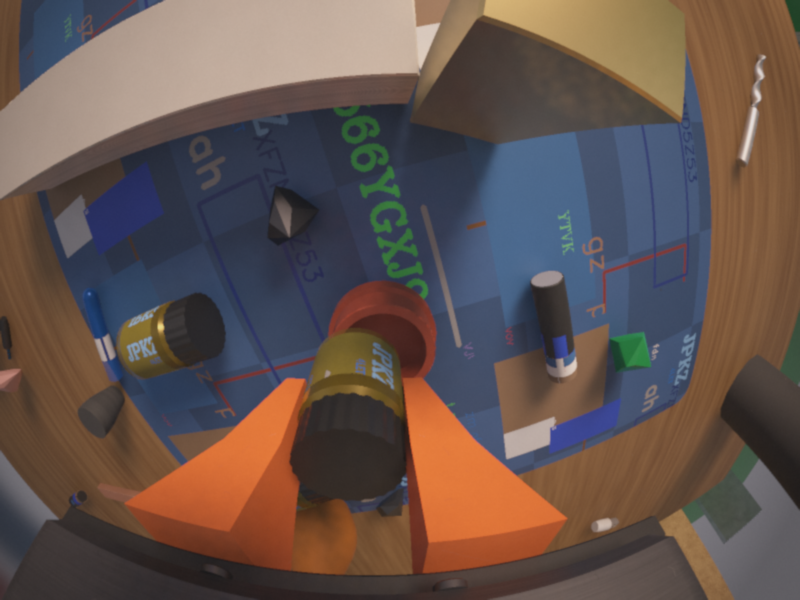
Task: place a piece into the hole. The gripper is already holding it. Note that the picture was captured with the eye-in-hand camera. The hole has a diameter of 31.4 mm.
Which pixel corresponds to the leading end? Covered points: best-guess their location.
[357, 362]

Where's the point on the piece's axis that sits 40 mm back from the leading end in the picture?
[349, 451]

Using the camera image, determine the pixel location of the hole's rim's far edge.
[380, 388]

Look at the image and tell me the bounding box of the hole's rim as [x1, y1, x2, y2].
[339, 313, 426, 388]

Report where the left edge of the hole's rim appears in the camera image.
[339, 351]

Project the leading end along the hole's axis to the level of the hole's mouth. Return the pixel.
[358, 351]

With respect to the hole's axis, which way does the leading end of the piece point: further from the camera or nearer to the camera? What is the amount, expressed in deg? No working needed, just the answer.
0°

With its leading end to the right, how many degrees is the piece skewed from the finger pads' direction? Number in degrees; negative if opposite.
0

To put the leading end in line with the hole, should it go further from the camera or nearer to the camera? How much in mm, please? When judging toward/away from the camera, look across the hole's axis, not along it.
further, 0.4 mm
